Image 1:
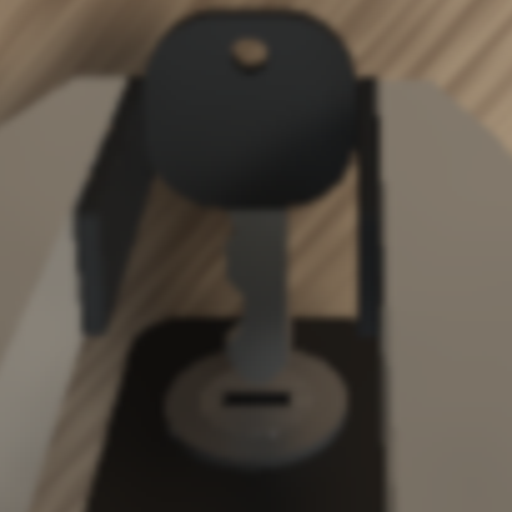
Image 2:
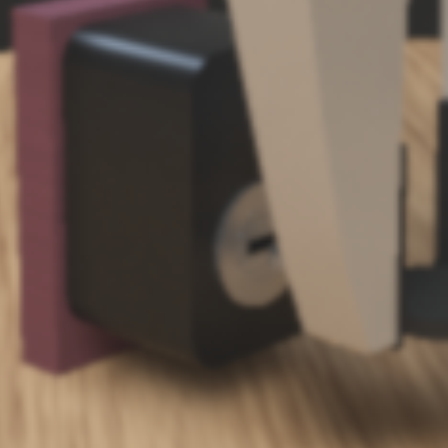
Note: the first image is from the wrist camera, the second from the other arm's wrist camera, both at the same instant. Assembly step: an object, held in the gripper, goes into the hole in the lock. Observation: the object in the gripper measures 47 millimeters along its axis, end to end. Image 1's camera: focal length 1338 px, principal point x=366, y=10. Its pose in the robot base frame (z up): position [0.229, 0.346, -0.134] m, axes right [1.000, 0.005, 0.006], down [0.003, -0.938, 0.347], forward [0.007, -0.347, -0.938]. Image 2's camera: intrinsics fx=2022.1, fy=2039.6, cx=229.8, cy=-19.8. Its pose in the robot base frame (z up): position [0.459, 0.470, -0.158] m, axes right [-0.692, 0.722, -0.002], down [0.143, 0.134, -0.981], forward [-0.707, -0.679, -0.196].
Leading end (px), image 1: x=259, y=378
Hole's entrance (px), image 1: x=256, y=399
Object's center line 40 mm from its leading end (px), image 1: x=250, y=70
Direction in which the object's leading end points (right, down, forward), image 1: [-0.01, 0.94, 0.35]
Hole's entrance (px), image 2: x=264, y=243
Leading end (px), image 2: x=273, y=251
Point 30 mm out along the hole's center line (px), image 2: x=401, y=284
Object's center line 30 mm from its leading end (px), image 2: x=412, y=293
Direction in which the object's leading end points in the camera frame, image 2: [-0.72, -0.13, 0.68]
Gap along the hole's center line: 2.5 mm
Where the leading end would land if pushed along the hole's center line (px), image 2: x=262, y=247
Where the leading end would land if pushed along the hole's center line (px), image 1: x=259, y=395
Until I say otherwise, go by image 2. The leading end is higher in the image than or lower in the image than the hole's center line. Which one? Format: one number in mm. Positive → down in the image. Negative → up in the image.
0.8
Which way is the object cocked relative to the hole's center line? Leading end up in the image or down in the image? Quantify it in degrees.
0°
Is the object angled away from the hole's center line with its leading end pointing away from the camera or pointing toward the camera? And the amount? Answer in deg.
0°
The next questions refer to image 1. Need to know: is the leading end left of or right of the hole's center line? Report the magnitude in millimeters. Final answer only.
Right, 0.4 mm
